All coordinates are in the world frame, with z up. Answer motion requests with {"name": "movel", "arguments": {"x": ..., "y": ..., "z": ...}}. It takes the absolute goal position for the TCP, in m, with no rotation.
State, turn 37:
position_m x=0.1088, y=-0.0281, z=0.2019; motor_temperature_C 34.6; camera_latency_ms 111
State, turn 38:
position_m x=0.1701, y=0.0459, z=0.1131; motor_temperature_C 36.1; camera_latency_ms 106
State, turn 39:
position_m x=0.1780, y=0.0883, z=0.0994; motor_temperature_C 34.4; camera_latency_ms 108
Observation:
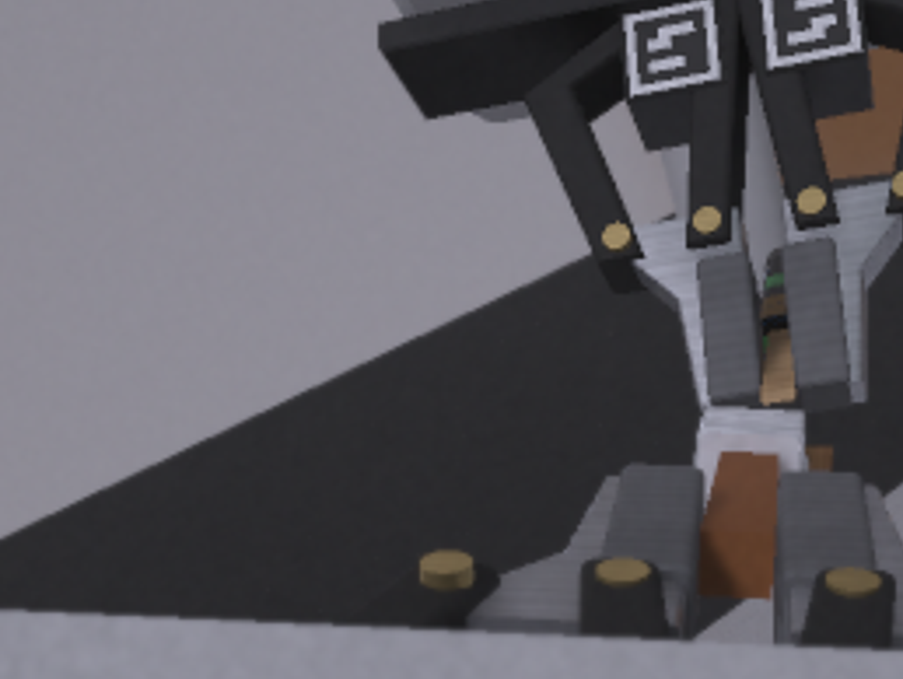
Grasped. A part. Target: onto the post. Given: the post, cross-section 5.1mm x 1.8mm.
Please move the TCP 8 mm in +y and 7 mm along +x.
{"name": "movel", "arguments": {"x": 0.1850, "y": 0.0963, "z": 0.0994}}
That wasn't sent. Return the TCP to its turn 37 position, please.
{"name": "movel", "arguments": {"x": 0.1088, "y": -0.0281, "z": 0.2019}}
